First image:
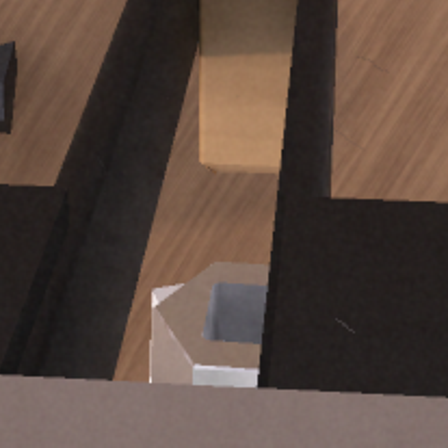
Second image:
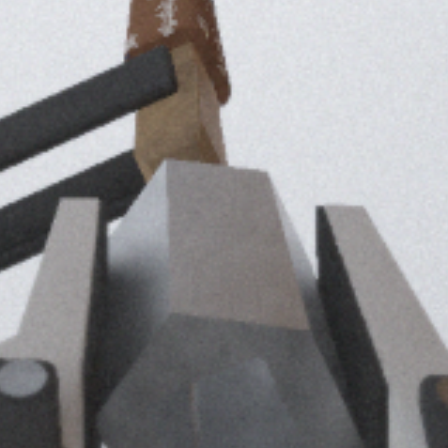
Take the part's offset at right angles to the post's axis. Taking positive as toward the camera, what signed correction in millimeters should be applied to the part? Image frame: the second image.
-1 mm

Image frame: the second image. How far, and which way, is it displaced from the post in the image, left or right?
3 mm right
